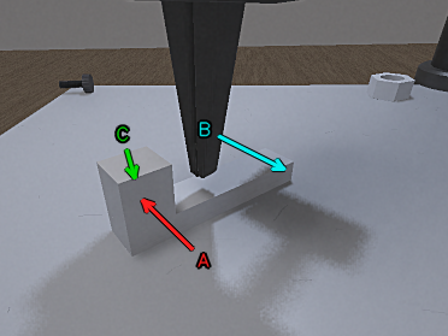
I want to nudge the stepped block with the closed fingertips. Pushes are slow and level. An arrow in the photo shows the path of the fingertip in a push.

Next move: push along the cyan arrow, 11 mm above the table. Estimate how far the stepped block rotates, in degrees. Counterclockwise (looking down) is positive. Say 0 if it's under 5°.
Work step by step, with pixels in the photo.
The push goes from [219, 136] to [283, 168].
In the photo, it goes mostly right.
The center of mass is at [189, 192]. Projected to the push's height, it's at [189, 197].
The push's line passes above the center of mass.
Pushing right, above the center of mass, turns it clockwise.
Answer: -20
